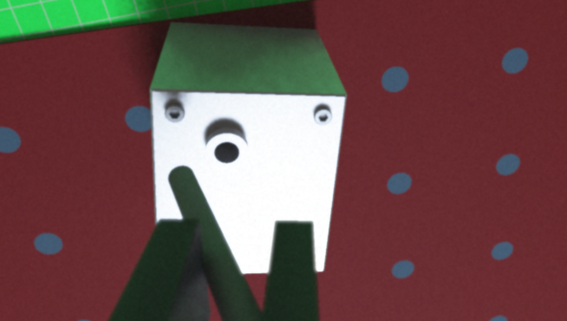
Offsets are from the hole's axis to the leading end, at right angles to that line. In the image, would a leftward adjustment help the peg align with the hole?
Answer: No
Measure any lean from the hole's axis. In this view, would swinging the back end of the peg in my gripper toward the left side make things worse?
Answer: No
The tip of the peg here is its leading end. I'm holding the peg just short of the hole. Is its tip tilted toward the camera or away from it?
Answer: Away from the camera.
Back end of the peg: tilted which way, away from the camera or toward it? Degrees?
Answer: Toward the camera, 6°
